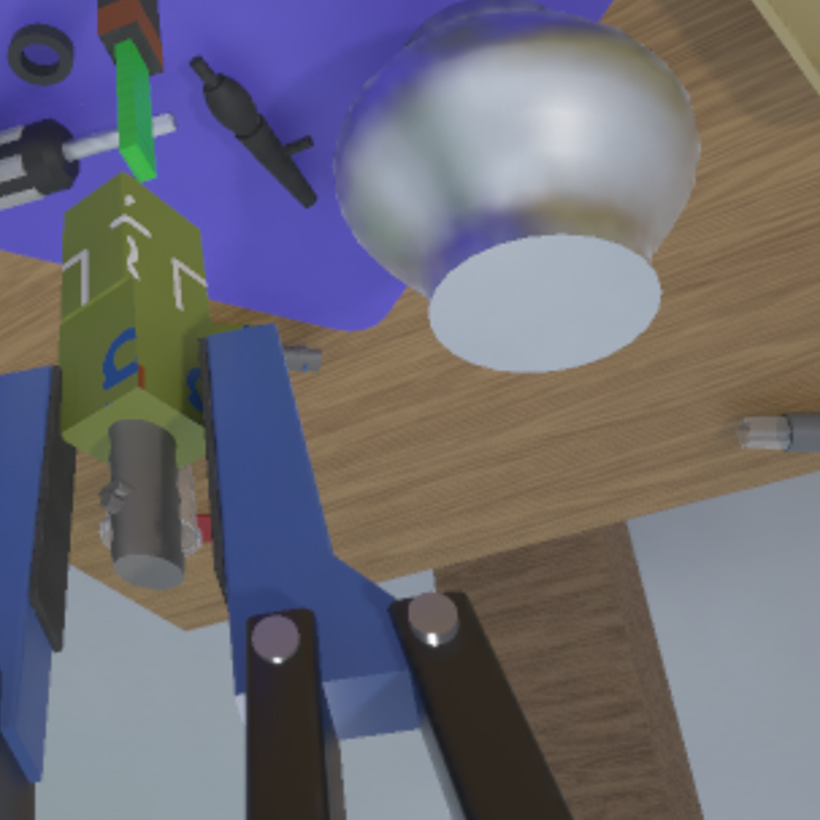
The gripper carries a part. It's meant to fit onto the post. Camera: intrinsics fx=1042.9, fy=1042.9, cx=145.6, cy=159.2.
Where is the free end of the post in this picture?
(138, 166)
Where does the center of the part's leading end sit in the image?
(132, 222)
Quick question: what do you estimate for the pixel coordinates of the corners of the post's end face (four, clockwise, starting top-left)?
(125, 155), (134, 151), (150, 178), (141, 182)
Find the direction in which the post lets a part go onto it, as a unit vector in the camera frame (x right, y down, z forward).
[-0.04, -0.65, 0.76]
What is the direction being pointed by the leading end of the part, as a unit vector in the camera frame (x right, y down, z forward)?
[-0.04, -0.65, 0.76]
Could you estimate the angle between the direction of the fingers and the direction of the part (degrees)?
9°
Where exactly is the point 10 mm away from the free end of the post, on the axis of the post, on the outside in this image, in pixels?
(140, 204)
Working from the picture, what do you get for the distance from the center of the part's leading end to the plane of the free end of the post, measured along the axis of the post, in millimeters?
18.2 mm
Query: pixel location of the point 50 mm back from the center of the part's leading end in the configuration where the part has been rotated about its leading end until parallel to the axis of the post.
(145, 493)
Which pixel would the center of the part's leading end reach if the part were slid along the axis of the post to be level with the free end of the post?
(129, 151)
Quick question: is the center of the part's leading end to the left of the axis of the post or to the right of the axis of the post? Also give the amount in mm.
left, 1.5 mm
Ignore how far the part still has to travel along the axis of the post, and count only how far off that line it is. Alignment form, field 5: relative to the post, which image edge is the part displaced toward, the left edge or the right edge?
Left edge
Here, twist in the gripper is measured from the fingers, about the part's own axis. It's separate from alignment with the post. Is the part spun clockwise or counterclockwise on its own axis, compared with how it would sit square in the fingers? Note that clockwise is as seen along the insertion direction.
counterclockwise
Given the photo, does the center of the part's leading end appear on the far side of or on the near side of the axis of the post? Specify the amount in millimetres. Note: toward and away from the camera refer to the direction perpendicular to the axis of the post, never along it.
near side, 3.9 mm
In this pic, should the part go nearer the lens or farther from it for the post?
Farther
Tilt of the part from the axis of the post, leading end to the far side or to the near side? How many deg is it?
0°
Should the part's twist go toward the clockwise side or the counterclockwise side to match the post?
clockwise
